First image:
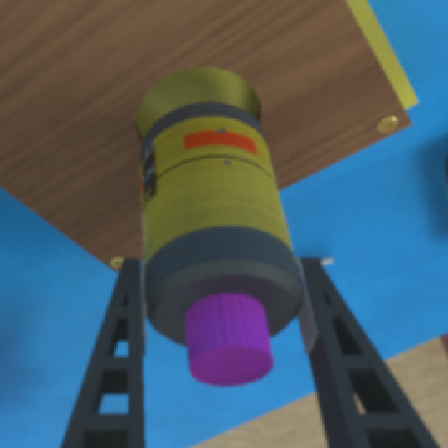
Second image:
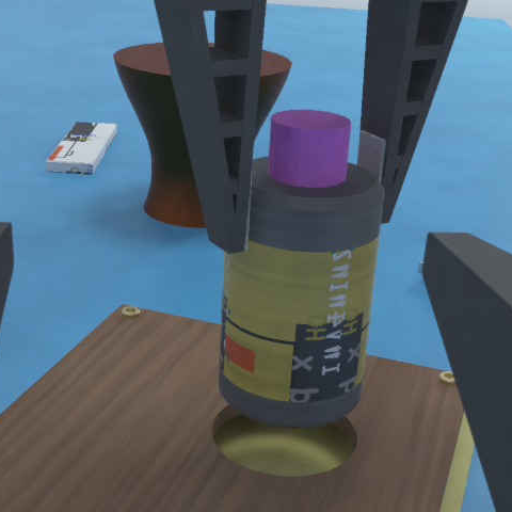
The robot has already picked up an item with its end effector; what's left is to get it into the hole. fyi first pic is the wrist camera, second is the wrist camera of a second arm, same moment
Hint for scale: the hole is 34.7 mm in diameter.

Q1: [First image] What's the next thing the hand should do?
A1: It's lined up and straight, so guide it straight in.
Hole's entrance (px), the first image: (197, 121)
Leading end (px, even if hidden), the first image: (201, 148)
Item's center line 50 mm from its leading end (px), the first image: (222, 302)
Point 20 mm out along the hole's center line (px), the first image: (204, 170)
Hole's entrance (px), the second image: (284, 432)
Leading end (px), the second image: (289, 393)
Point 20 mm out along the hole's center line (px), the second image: (290, 358)
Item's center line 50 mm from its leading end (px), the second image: (305, 190)
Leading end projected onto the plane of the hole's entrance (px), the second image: (285, 432)
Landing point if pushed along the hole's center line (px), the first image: (198, 123)
